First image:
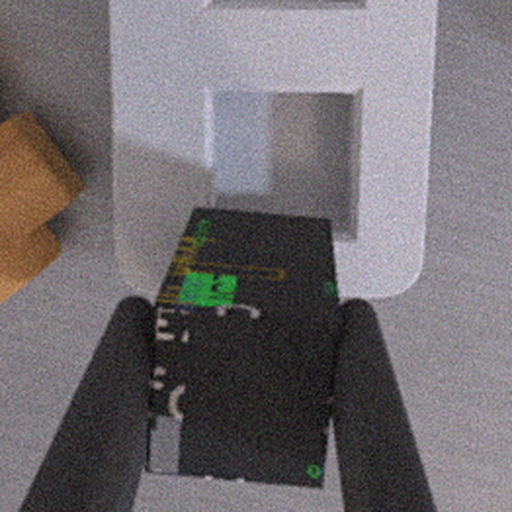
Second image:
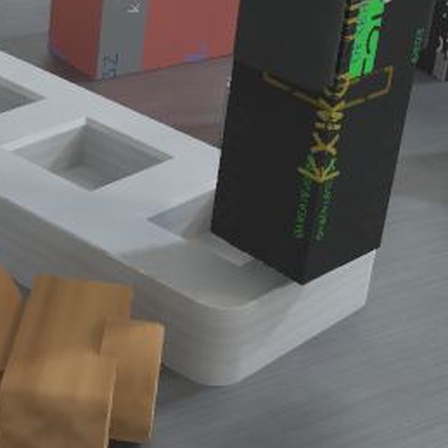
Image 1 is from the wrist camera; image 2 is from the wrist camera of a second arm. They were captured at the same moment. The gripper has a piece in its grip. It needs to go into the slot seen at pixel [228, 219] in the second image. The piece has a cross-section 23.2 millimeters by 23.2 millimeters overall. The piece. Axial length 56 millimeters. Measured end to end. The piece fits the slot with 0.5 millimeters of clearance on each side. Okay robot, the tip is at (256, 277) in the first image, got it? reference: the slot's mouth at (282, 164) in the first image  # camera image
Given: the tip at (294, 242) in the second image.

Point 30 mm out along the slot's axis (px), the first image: (284, 197)
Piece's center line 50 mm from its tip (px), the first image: (242, 382)
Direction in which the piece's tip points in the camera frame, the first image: [0.05, -0.31, 0.95]
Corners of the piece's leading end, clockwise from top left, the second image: (214, 235), (288, 203), (374, 249), (301, 285)
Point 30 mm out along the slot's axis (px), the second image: (248, 81)
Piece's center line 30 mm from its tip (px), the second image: (318, 100)
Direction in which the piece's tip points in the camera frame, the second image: [-0.12, 0.88, 0.46]
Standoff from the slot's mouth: 4.3 mm
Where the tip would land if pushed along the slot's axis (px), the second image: (291, 262)
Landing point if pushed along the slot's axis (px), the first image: (257, 271)
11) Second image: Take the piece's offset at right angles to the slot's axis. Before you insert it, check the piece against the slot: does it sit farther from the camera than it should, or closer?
Closer
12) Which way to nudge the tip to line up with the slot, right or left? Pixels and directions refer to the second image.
Left
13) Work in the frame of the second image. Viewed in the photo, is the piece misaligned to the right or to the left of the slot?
Right
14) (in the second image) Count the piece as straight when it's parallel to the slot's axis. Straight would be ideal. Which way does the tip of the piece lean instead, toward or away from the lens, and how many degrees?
Away from the lens, 1.8°
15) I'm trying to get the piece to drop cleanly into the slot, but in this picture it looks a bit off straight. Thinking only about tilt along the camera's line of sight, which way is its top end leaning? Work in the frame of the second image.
Toward the camera
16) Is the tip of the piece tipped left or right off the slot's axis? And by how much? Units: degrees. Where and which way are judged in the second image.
Left, 0.2°
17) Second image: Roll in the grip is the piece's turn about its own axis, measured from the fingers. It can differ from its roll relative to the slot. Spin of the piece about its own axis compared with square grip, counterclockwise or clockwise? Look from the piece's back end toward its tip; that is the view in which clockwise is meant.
Clockwise
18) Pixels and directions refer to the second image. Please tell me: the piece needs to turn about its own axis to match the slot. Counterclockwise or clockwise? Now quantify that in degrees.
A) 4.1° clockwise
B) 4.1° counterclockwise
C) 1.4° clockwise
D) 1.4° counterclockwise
B
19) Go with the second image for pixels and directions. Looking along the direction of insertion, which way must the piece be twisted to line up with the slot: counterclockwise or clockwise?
counterclockwise
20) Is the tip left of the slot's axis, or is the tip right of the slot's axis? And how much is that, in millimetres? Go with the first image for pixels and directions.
Left, 4.2 mm
